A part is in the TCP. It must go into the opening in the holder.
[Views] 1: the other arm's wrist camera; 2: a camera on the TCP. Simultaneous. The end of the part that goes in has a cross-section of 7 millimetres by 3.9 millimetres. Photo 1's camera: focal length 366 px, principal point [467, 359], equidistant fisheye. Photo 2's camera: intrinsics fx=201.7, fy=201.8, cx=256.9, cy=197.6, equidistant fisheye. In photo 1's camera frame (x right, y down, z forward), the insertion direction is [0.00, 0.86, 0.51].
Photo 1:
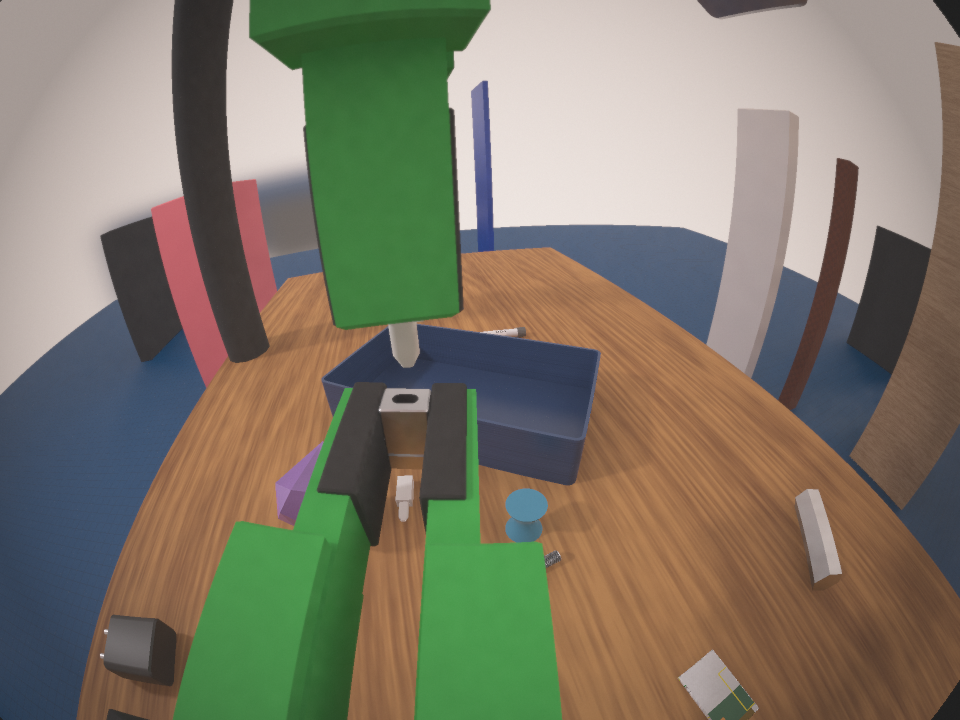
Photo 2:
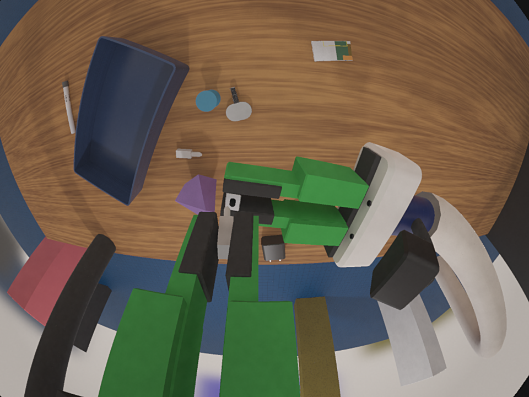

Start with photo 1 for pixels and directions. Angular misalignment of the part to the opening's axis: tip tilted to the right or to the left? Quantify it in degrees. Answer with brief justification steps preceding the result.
Tip at [407, 365]
10 mm back along its center line: [403, 333]
If it were straight, that would be at [404, 331]
The difference has a component of 1.4 px to the left
At about 3.97 px/mm, that's 1.4 / 3.97 = 0.4 mm
Its tail end leans asin(0.4 / 10) = 2° that way, so its tip points to the right
=> Right, 2°
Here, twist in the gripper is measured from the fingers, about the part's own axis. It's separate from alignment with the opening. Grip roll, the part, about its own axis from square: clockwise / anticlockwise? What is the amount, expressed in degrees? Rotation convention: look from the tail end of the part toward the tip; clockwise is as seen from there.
Clockwise, 5°
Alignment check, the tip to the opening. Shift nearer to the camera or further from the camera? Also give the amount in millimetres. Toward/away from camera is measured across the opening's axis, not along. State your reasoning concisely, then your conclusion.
Photo 1: tip at [407, 365], opening at [405, 398]
Photo 2: tip at [227, 208], opening at [232, 202]
Let g be the gap along the axis, d the offset away from photo 1's camera, and s the offset to the right in photo 1
s ≈ 1.7 mm
In photo 1 it looks 8.7 mm out along the axis: 0.8 g + 0.6 d - 0.01 s = 8.7
In photo 2 it looks -2.7 mm across the axis (right is positive): -0.97 d - 0.24 s = -2.7
Solving: g = 9.1 mm, d = 2.4 mm
=> Nearer, 2.4 mm
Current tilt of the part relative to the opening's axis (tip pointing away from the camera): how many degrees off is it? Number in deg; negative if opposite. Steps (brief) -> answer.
Tip at [407, 365]
10 mm back along its center line: [403, 333]
If it were straight, that would be at [404, 331]
The difference has a component of 1.6 px nearer to the camera
At about 1.77 px/mm, that's 1.6 / 1.77 = 0.9 mm
Its tail end leans asin(0.9 / 10) = 5° that way, so its tip points further from the camera
=> 5
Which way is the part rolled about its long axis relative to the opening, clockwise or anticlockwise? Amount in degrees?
Anticlockwise, 5°
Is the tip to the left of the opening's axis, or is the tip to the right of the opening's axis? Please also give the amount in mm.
Right, 1.7 mm
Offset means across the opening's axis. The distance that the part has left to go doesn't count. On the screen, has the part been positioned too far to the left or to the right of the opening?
It has been positioned too far to the right.
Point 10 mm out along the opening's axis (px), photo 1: [401, 367]
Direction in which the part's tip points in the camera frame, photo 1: [0.02, 0.80, 0.59]
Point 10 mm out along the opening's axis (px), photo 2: [231, 210]
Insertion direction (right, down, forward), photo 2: [0.00, -0.52, 0.85]
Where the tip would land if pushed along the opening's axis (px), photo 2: [229, 200]
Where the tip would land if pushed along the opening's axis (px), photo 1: [410, 393]
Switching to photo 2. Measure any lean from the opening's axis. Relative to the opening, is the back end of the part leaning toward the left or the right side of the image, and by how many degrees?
Toward the right side, 6 degrees
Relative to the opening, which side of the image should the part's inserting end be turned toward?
Right
